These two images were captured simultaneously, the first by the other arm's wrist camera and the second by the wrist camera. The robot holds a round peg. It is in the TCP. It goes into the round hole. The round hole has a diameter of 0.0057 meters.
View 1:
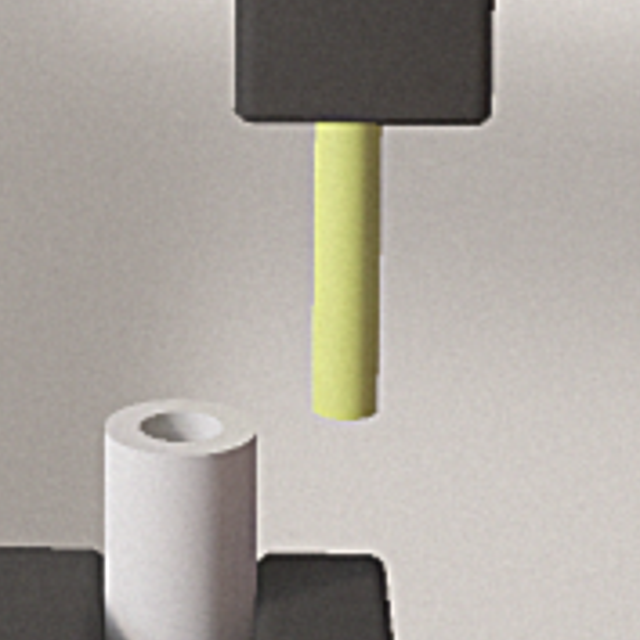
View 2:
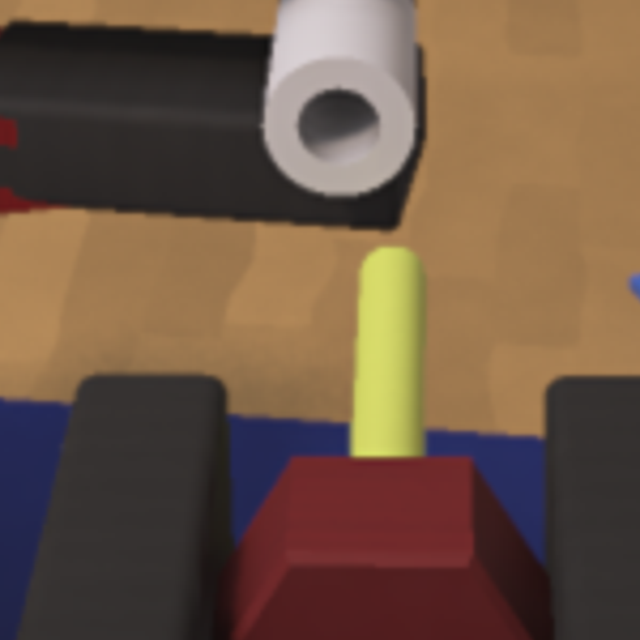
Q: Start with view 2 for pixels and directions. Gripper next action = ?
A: Move the round peg 4.2 mm left and 10.9 mm closer to the camera. Then slide it straight in.
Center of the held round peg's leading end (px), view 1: (345, 408)
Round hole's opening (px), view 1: (180, 426)
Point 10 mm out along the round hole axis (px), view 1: (181, 282)
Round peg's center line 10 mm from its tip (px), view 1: (347, 267)
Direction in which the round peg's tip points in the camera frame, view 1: [0.00, 0.99, 0.13]
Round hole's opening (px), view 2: (339, 126)
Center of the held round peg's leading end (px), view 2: (393, 275)
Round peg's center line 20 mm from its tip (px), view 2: (388, 445)
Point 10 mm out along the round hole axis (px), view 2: (333, 198)
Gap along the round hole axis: 0.2 mm
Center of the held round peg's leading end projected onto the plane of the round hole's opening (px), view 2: (393, 274)
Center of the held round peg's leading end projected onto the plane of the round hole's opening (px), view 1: (345, 410)

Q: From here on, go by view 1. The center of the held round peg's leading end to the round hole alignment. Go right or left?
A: Left

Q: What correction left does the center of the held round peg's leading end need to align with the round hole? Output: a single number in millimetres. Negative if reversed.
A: 11.1
